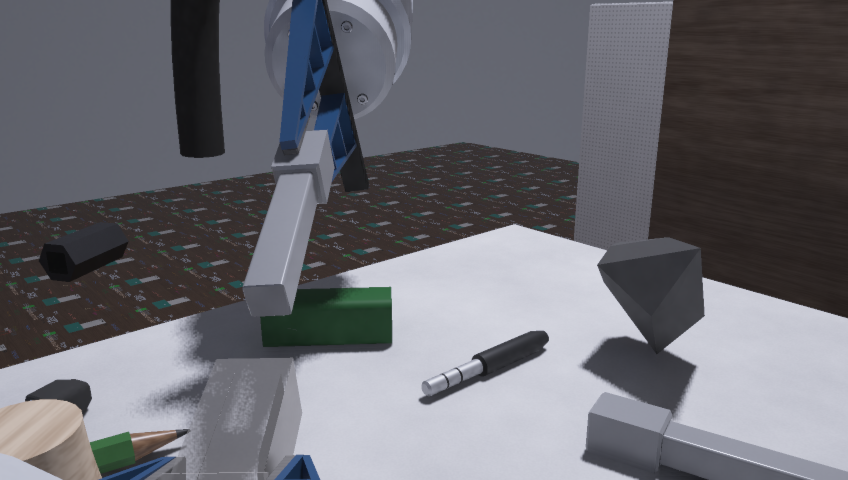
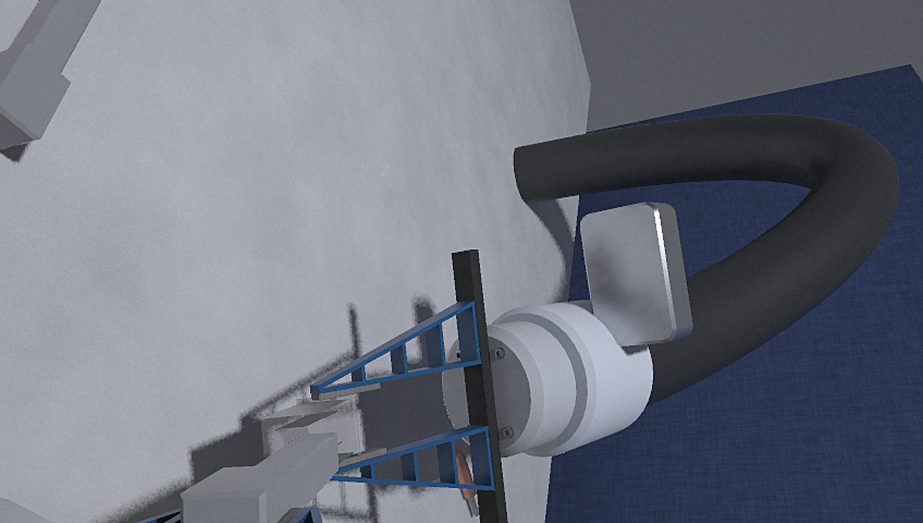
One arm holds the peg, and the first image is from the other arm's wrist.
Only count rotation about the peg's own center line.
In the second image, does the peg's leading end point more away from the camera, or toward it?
away
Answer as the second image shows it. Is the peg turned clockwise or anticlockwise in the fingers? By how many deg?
4° anticlockwise
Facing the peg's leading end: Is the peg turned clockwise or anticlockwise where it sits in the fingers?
clockwise
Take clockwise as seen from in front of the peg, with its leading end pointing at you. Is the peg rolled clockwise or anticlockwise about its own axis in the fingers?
clockwise
